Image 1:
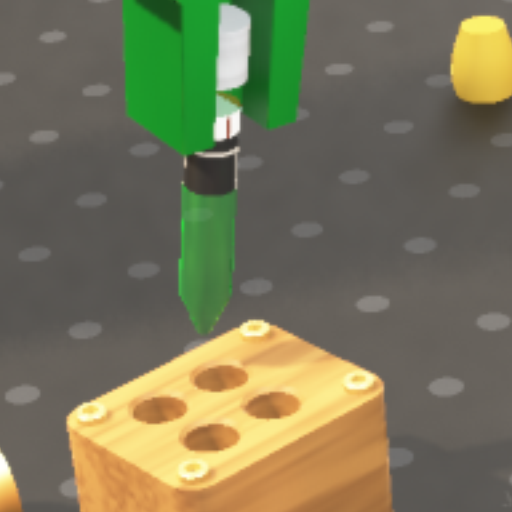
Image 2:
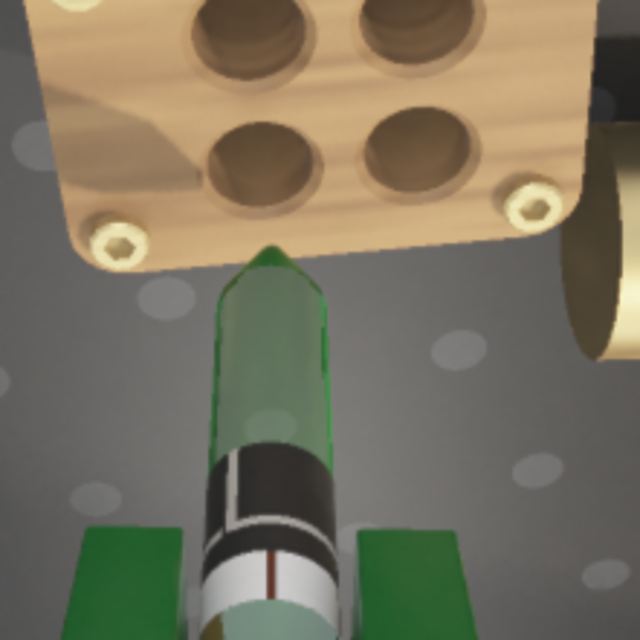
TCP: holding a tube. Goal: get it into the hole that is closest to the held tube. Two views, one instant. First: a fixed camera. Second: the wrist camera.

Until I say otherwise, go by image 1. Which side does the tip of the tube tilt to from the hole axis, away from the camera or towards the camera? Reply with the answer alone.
Away

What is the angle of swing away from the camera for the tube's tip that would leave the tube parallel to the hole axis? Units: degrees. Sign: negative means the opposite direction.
-3.9

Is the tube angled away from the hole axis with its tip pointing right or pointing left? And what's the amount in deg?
7.5° left

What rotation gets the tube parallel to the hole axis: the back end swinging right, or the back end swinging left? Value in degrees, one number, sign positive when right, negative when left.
-7.5

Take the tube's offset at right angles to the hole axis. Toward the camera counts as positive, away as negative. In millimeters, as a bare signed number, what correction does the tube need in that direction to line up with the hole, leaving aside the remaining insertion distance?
2.9

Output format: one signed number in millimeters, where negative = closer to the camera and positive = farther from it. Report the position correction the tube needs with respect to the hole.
-2.9

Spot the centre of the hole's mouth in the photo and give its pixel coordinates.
(220, 375)

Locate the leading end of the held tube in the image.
(203, 331)

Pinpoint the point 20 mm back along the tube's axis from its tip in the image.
(207, 251)

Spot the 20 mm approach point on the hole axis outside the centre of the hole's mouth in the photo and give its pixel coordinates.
(211, 294)

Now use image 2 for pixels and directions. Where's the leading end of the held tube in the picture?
(272, 255)

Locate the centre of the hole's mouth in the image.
(260, 171)

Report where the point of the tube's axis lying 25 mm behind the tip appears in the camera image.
(271, 406)

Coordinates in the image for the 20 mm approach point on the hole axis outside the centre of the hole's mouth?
(273, 296)

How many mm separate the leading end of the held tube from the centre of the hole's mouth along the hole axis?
9.6 mm

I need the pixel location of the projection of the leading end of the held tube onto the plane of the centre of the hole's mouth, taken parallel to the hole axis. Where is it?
(266, 198)

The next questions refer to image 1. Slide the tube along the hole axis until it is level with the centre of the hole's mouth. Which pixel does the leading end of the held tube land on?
(208, 369)
